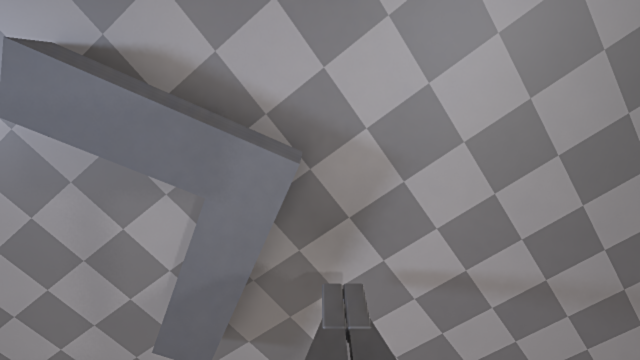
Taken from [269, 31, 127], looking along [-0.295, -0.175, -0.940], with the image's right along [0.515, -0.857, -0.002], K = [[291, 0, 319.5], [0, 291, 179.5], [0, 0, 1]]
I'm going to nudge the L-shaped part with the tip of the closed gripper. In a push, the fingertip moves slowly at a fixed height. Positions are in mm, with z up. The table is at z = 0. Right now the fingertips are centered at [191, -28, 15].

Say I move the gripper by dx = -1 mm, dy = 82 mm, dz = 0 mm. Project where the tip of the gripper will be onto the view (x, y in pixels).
[179, 213]

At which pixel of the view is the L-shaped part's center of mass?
[190, 210]

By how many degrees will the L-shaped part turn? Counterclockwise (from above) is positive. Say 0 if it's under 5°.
0
